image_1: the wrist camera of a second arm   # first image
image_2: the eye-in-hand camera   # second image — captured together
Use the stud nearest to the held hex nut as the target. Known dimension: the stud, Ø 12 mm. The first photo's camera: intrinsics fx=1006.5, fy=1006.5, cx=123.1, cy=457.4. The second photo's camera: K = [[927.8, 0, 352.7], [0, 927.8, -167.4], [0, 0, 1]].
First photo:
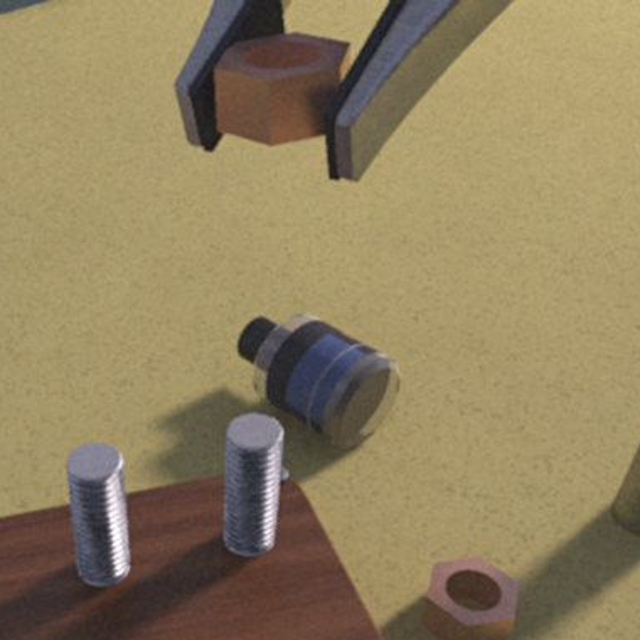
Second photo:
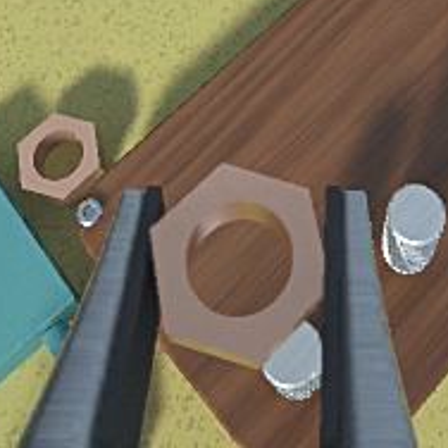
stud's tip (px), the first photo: [255, 430]
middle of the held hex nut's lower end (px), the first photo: [283, 119]
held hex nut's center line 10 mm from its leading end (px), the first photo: [283, 56]
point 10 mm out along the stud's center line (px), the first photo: [257, 392]
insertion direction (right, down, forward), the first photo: [0.04, 0.74, 0.67]
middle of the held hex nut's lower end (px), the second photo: [241, 272]
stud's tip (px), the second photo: [290, 351]
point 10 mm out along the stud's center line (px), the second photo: [287, 345]
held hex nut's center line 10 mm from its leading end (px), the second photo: [239, 257]
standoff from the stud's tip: 69 mm
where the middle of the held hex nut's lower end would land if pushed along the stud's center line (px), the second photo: [274, 336]
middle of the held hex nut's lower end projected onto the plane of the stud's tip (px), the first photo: [262, 441]

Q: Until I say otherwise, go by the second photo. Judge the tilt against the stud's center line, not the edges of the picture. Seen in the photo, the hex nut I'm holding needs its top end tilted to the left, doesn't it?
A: Yes

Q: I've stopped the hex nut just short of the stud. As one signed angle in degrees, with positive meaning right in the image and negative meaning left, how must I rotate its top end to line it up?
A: -4°

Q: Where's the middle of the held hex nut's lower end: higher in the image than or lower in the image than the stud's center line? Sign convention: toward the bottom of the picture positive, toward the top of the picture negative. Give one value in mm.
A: -2

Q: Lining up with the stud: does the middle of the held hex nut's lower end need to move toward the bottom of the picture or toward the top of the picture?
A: down

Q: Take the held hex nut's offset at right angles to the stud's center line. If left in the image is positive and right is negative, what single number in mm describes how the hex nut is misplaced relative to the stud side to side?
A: +3 mm

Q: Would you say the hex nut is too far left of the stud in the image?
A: Yes

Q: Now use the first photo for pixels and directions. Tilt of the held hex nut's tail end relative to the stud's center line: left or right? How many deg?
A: left, 4 degrees

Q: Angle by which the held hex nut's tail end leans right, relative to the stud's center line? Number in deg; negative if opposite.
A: -4

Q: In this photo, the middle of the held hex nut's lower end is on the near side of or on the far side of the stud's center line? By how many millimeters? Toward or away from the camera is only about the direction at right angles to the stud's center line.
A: near side, 3 mm

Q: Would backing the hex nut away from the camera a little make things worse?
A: No
